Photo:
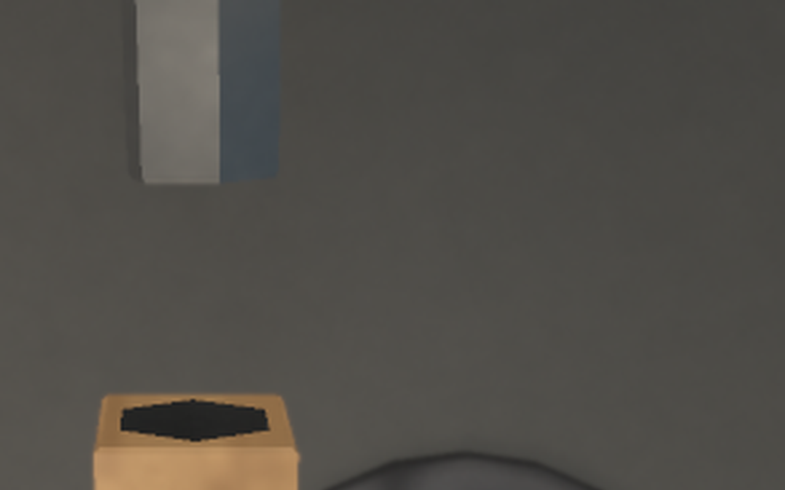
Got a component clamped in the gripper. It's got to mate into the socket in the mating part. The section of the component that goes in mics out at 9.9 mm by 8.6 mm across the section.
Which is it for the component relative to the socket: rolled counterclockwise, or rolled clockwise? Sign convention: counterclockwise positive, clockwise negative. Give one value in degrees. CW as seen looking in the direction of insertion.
+11
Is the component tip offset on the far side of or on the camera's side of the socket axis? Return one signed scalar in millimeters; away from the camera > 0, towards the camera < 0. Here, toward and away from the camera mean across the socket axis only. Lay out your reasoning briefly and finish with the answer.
Tip at (202, 178), socket at (194, 419)
Gap along the axis ≈ 15.5 mm
Pushed straight in, it lands at (199, 425)
Its miss has a component of 5.8 px towards the camera
Scale that way ≈ 3.76 px/mm
Offset = 5.8 / 3.76 = 1.5 mm
=> -1.5
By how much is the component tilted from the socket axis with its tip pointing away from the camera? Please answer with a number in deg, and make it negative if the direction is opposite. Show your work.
If it were straight, the component would be seen about 84° from end-on
It's seen about 86° from end-on
Its tail end leans 86 - 84 = 2° away from the camera, so its tip points towards the camera
=> -2
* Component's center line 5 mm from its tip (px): (200, 90)
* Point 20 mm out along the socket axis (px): (197, 96)
